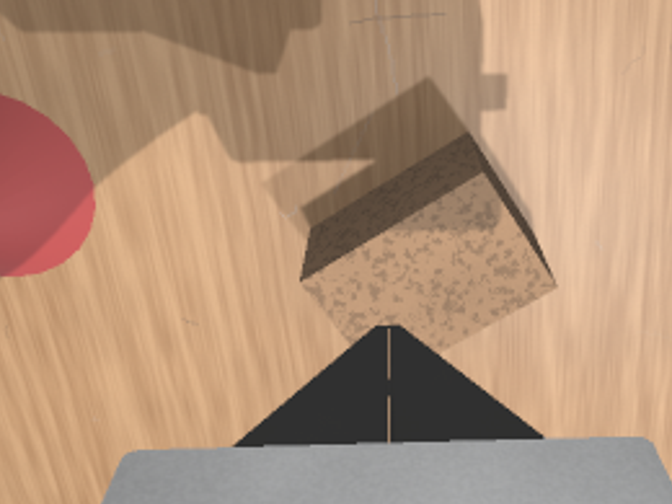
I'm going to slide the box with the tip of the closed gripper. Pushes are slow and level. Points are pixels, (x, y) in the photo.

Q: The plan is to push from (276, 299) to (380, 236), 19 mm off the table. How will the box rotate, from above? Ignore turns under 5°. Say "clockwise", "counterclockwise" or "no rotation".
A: clockwise
